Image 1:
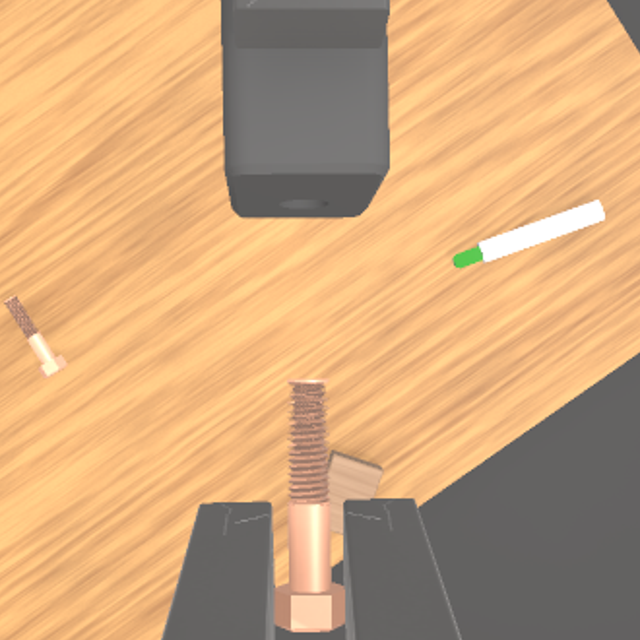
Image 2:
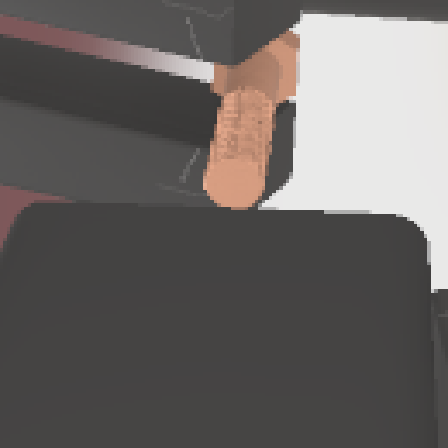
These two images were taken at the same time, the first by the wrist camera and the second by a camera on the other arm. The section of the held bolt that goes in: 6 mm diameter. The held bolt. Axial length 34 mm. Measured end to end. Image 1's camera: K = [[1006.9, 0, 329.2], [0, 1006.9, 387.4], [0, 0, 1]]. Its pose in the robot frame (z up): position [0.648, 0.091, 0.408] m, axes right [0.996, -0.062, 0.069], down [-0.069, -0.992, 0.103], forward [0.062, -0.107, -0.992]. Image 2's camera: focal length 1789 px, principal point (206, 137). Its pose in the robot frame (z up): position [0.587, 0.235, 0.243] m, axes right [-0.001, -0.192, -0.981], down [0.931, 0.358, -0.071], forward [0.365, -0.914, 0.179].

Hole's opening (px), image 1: (303, 204)
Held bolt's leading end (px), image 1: (307, 379)
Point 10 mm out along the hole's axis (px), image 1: (305, 274)
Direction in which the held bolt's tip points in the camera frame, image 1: [-0.01, -1.00, 0.00]
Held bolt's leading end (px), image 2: (234, 184)
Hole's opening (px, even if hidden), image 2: (270, 315)
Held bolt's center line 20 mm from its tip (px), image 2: (249, 101)
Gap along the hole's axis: 24.9 mm
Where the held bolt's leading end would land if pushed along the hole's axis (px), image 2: (211, 311)
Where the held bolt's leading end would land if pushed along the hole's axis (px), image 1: (304, 197)

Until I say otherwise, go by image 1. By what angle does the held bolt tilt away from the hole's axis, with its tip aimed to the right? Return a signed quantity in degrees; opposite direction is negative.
1

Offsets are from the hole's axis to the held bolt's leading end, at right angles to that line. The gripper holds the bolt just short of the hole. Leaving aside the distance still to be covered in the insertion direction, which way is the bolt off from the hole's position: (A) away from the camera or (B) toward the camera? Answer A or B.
B

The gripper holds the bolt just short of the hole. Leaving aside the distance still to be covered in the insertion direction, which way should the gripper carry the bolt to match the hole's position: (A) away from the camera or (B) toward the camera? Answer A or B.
A

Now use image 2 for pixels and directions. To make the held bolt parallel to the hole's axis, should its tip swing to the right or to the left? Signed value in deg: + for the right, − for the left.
0

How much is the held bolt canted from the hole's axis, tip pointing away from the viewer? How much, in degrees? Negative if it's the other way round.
1
